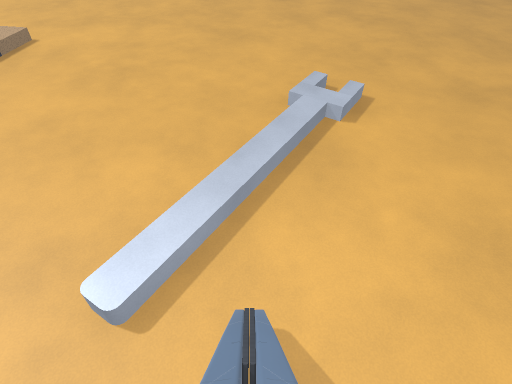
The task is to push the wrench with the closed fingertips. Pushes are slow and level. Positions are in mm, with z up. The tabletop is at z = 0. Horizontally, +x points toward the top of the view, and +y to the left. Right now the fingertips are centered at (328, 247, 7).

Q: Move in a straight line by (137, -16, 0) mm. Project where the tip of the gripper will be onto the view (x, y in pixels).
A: (276, 120)

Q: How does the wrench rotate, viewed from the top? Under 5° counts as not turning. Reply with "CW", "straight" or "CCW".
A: straight
